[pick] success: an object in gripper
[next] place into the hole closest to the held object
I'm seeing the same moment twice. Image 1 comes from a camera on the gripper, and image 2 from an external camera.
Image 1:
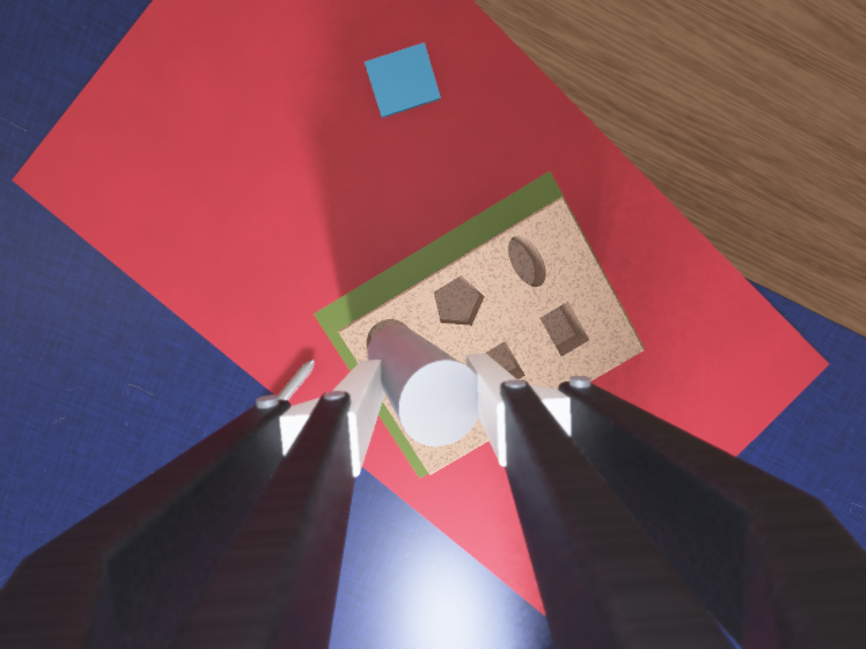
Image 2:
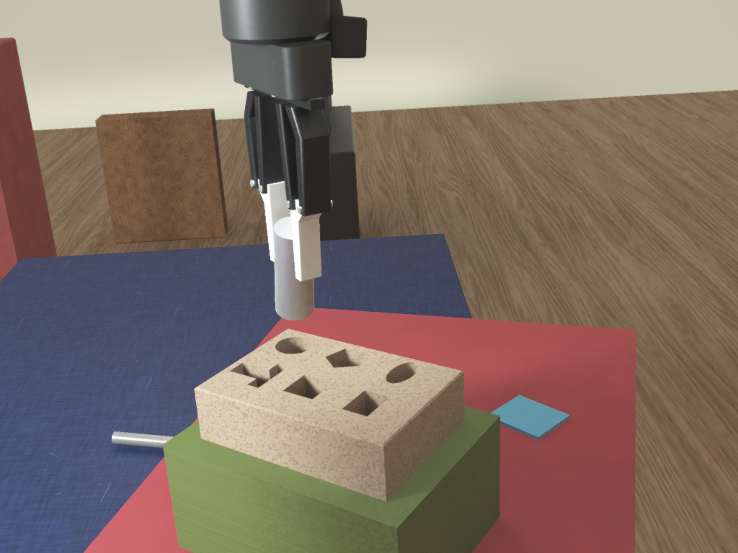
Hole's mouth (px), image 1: (390, 343)
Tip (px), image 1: (395, 352)
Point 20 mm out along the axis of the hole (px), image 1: (387, 350)
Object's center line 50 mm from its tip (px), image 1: (427, 386)
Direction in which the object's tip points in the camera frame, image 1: [-0.31, -0.14, 0.94]
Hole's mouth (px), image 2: (294, 345)
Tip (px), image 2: (294, 307)
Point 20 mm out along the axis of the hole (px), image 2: (292, 319)
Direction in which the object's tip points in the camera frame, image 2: [-0.05, 0.80, 0.60]
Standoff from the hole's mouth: 29.9 mm
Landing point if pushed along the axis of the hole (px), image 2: (298, 347)
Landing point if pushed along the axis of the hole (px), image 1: (399, 341)

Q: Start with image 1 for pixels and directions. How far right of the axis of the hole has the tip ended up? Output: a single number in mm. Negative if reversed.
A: 4.7

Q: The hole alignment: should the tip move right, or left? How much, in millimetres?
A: Left, 4.7 mm

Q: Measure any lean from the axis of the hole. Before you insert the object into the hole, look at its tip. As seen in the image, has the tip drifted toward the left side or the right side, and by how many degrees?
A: The left side, 16 degrees

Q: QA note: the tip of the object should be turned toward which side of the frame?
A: Right

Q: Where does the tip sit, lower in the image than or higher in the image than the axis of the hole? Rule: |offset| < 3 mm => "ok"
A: ok

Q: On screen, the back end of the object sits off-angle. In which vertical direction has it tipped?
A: Down
